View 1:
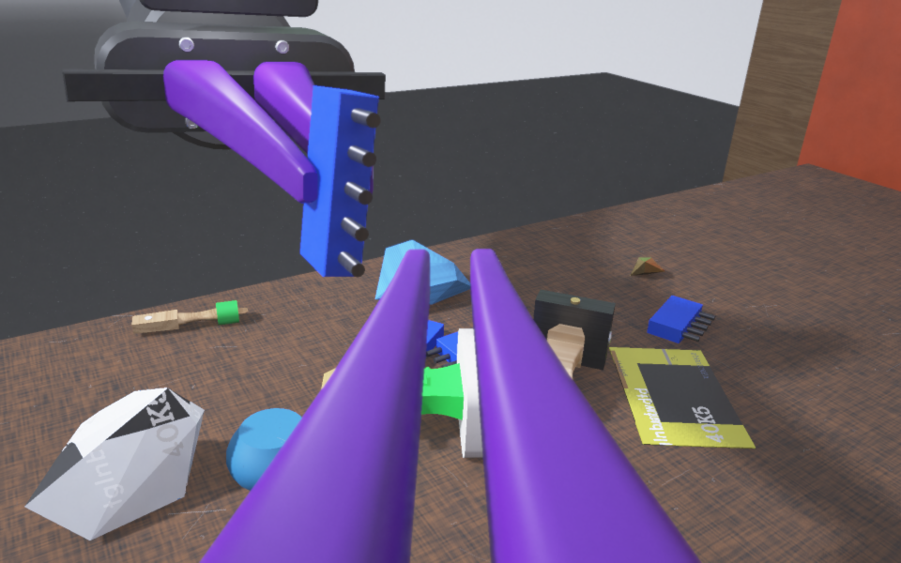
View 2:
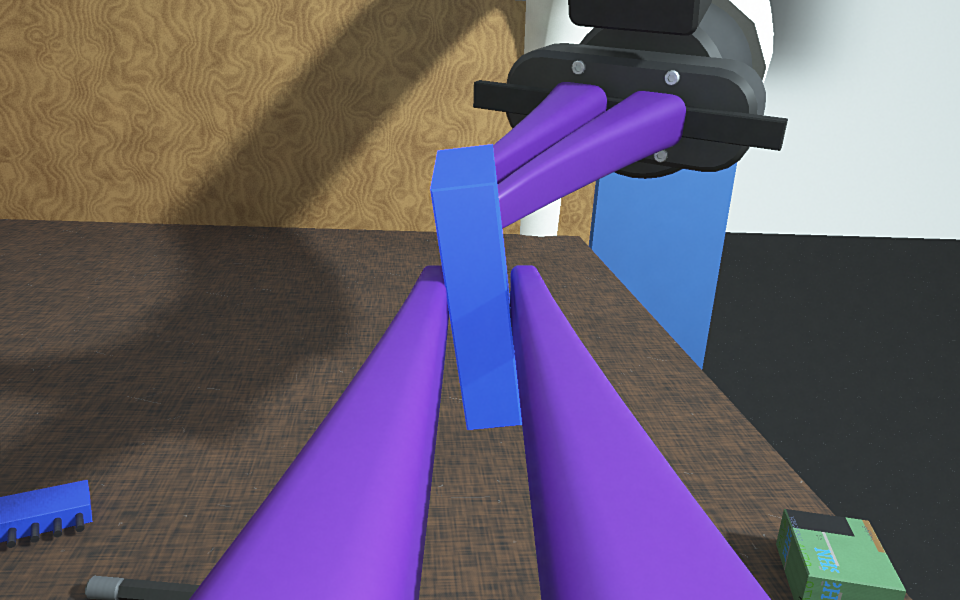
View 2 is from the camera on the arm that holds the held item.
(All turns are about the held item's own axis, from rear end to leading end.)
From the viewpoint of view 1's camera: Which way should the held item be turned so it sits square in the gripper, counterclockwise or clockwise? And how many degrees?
6.7° counterclockwise
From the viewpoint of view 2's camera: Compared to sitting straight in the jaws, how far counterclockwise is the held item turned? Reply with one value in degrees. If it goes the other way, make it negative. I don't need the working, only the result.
6.7
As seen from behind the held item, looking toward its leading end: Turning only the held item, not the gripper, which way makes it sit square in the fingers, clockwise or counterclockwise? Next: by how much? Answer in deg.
6.7° clockwise
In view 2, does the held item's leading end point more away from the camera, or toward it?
away
